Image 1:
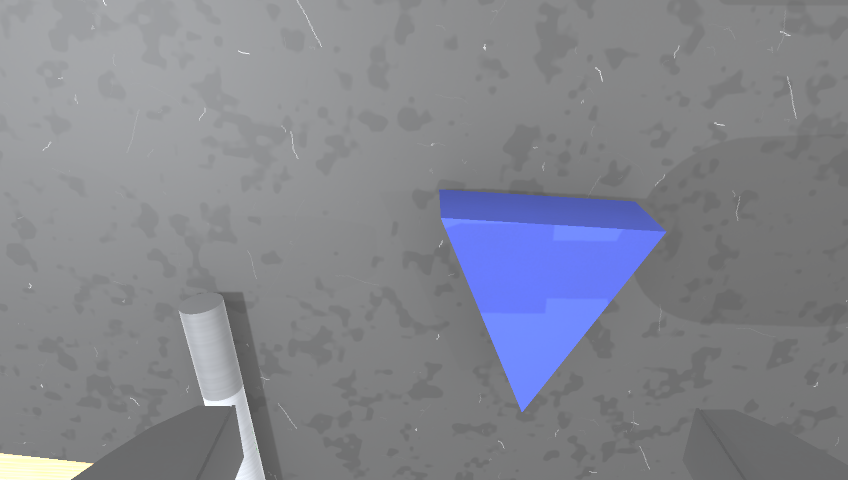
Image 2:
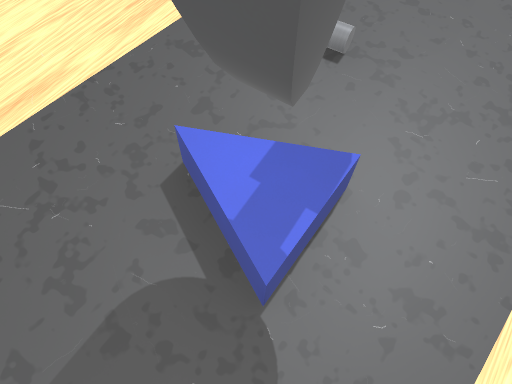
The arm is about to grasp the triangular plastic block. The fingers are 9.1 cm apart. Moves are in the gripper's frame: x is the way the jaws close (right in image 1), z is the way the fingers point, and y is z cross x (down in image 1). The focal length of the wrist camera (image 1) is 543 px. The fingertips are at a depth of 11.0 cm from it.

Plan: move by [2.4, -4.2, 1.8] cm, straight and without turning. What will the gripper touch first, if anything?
Nothing

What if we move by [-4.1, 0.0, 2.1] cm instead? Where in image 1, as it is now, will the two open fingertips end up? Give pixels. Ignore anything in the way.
[95, 367] and [477, 369]

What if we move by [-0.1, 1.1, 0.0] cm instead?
[242, 473] and [673, 476]

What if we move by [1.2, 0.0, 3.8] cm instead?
[331, 328] and [671, 330]

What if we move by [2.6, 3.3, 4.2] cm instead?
[387, 414] and [693, 416]
